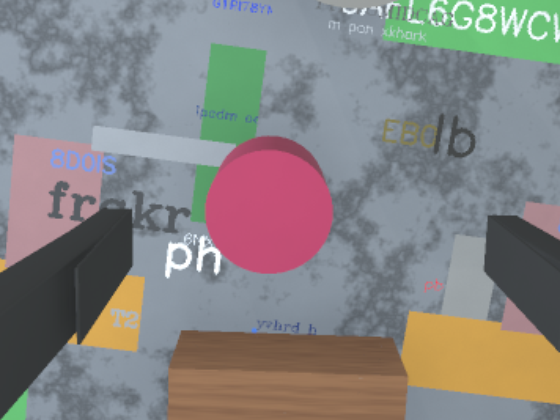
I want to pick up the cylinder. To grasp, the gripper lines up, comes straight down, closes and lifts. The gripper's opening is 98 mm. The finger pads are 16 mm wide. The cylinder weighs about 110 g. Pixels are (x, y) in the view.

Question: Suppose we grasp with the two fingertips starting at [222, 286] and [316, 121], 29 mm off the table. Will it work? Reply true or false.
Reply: true
